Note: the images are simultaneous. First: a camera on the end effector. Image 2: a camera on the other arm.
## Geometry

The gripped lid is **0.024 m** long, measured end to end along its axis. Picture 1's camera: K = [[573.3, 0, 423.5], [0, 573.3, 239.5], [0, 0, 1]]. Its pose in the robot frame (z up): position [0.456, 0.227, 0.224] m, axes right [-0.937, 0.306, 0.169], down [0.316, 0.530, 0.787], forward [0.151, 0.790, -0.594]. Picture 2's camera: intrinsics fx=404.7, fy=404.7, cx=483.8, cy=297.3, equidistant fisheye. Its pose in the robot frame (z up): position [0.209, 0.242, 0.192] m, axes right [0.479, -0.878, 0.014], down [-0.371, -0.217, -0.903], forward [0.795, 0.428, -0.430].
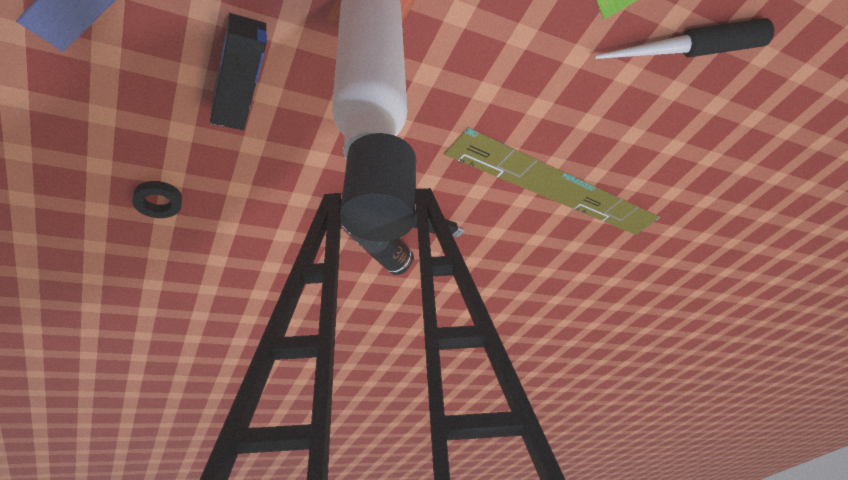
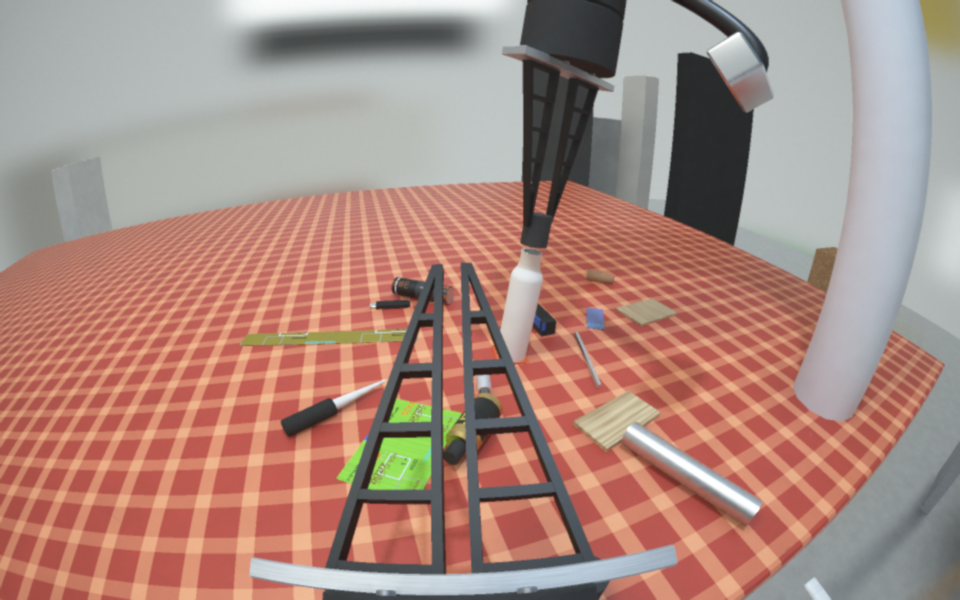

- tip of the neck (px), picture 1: (369, 153)
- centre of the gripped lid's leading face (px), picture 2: (533, 245)
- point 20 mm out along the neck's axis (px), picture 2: (536, 226)
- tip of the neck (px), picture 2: (532, 251)
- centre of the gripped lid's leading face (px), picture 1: (381, 158)
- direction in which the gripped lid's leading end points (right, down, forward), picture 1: [0.01, -0.79, 0.61]
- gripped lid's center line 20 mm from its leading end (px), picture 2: (538, 219)
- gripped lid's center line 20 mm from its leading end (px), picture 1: (378, 207)
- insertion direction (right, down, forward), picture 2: [-0.15, 0.90, 0.41]

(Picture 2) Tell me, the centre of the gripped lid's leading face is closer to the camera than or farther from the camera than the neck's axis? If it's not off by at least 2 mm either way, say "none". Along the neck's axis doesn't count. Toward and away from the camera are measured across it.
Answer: closer

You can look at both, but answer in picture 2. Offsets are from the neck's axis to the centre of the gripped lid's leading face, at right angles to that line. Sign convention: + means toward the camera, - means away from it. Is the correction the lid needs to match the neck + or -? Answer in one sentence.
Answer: The correction is -.
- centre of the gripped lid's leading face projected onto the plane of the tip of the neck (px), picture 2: (531, 253)
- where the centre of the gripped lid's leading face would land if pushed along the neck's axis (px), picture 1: (381, 144)
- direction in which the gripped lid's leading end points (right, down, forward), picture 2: [-0.15, 0.94, 0.32]

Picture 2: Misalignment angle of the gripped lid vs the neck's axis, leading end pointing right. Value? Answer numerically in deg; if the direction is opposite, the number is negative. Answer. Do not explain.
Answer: 1

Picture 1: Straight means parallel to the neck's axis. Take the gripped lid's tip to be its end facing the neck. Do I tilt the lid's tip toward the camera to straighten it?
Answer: No.

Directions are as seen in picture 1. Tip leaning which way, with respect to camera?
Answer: Toward the camera.

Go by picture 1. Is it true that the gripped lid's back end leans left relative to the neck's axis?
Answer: yes

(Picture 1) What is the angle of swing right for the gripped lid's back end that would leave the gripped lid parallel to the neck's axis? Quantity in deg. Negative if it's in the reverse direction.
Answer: 3
